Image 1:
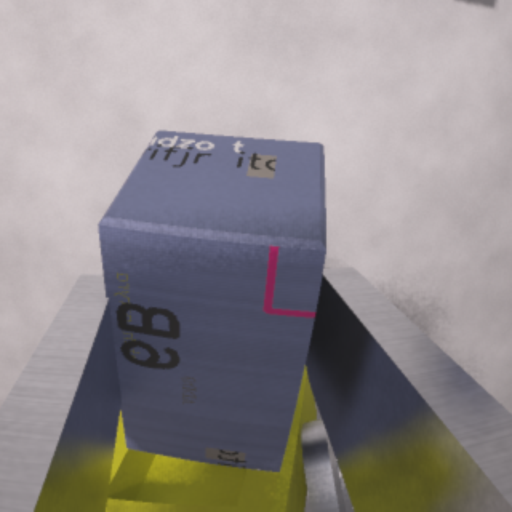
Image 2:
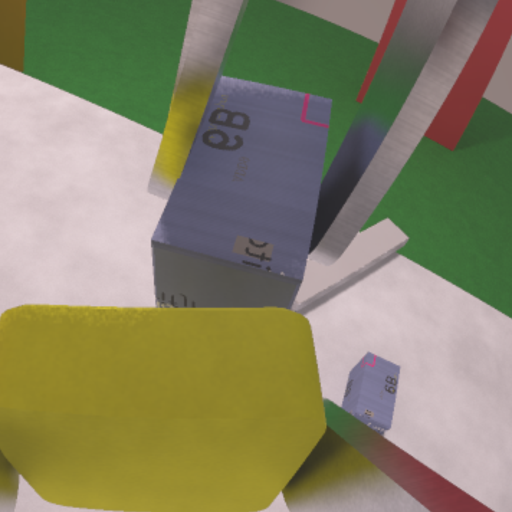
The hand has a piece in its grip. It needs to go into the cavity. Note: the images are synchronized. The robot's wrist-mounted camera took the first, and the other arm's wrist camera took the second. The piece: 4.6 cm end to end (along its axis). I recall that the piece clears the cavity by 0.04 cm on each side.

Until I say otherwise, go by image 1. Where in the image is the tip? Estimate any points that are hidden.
[215, 407]
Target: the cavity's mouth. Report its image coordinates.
[185, 454]
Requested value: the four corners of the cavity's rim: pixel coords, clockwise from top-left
[146, 411], [261, 409], [237, 506], [102, 497]
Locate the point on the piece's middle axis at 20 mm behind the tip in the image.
[220, 328]
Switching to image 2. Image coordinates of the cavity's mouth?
[162, 366]
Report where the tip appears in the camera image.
[218, 301]
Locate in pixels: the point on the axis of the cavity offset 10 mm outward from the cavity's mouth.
[165, 313]
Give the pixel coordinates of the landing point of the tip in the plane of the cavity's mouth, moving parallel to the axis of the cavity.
[221, 367]
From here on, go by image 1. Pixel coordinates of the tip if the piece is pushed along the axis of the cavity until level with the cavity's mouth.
[232, 454]
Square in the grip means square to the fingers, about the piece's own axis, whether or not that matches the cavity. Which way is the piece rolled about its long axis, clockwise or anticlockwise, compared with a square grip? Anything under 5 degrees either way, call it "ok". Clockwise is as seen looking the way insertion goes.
Clockwise
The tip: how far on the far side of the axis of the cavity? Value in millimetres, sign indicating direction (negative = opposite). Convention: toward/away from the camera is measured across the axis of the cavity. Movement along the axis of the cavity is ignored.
-4.2
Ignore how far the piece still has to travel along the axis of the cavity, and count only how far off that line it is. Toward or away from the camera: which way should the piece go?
Away from the camera
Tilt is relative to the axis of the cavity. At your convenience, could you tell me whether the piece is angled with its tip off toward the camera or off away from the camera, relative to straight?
Away
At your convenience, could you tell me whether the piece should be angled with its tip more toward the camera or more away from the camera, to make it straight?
Toward
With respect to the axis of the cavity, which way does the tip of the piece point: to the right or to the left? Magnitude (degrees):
11.5 degrees left
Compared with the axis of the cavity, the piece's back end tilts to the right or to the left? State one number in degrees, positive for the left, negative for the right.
-11.5
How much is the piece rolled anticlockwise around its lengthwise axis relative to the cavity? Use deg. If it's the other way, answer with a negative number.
1.6
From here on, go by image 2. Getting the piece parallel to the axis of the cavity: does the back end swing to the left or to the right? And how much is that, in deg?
18.1 degrees left
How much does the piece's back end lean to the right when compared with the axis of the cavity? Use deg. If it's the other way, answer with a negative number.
18.1
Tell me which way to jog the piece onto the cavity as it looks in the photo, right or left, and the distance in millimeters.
Left, 8.9 millimeters
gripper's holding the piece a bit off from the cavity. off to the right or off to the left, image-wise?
to the right
